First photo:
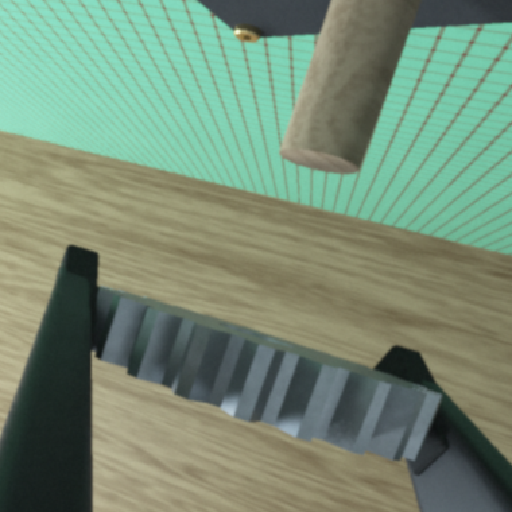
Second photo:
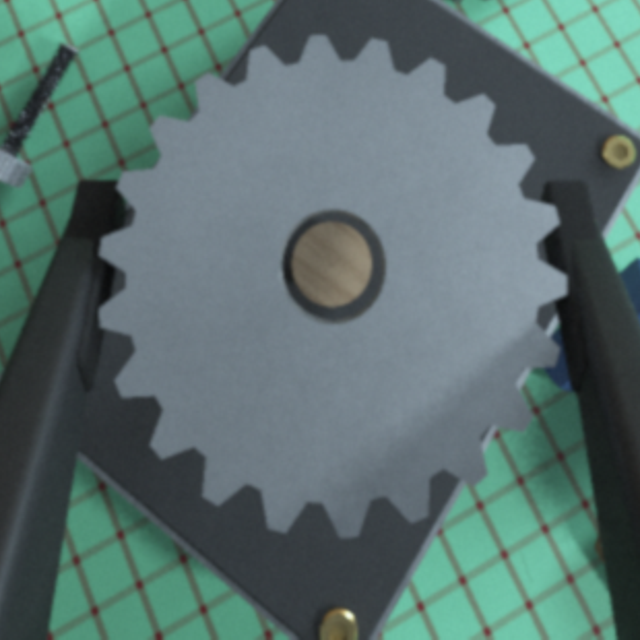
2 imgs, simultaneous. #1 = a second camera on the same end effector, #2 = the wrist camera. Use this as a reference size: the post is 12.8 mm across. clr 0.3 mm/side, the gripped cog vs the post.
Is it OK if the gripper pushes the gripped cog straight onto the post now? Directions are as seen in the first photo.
Yes. It's lined up and straight, so guide it straight on.
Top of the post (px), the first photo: (318, 161)
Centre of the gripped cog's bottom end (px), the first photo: (255, 334)
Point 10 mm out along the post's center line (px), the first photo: (296, 221)
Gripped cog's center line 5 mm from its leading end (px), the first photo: (246, 362)
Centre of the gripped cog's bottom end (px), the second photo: (332, 265)
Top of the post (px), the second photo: (331, 263)
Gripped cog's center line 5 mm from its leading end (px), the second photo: (332, 265)
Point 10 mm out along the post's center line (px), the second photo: (331, 263)
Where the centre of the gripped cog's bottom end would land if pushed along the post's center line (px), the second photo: (332, 263)
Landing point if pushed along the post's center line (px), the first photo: (317, 161)
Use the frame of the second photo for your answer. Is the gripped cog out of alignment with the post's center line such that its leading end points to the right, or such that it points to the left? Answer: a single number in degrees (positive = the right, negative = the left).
0.0
